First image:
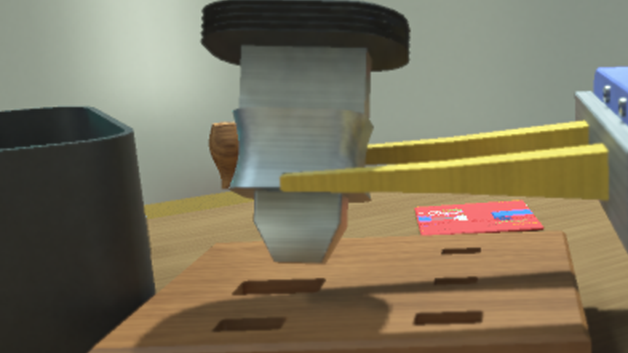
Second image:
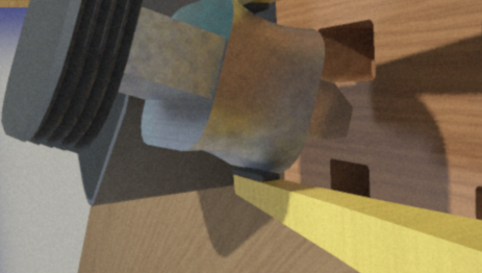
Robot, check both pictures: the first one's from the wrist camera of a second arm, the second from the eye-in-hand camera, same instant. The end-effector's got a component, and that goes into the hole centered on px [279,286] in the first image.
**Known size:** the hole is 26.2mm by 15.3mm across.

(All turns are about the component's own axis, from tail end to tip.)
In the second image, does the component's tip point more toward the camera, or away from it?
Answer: Away
